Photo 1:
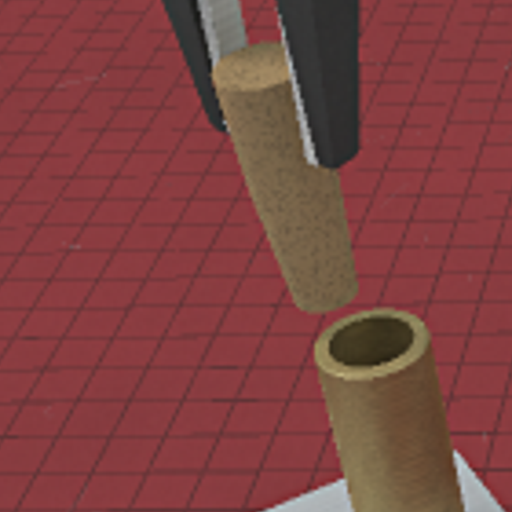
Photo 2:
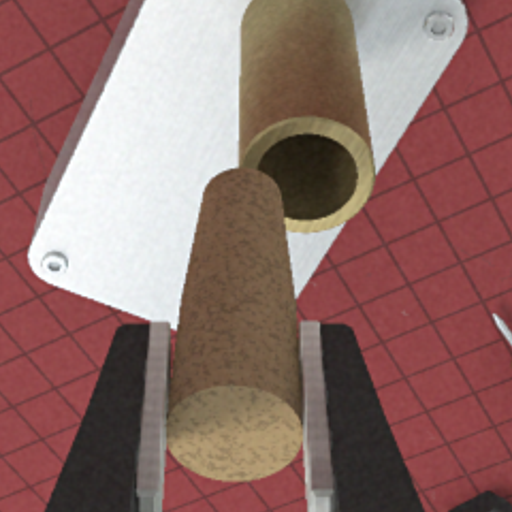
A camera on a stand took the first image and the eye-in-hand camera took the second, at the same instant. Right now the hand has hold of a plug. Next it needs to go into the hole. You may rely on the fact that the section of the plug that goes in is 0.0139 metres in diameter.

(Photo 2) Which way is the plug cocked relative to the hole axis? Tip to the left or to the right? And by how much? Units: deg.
0.9 degrees right
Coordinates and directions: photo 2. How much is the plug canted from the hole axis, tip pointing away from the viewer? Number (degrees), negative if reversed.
-2.2
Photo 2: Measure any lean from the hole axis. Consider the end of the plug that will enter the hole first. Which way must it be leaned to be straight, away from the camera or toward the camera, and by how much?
Away from the camera, 2.2°
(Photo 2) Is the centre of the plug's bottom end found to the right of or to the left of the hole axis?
Left
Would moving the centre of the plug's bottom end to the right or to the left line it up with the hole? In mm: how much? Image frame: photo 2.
9 mm right
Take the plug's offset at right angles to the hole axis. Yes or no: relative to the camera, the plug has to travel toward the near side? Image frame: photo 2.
No
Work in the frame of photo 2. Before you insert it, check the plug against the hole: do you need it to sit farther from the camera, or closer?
Farther
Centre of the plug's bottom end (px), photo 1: (326, 293)
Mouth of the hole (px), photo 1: (371, 341)
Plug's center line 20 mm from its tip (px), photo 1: (297, 192)
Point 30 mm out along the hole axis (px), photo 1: (336, 186)
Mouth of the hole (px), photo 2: (306, 178)
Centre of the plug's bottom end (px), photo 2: (241, 200)
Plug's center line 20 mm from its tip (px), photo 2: (238, 297)
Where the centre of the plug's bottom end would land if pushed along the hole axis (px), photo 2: (242, 174)
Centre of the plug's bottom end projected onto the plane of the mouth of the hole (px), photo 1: (333, 324)
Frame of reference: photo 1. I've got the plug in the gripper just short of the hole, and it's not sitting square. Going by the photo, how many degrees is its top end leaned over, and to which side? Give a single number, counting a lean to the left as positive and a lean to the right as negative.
2.2°
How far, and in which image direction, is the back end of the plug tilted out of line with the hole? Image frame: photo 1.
2.2° to the left
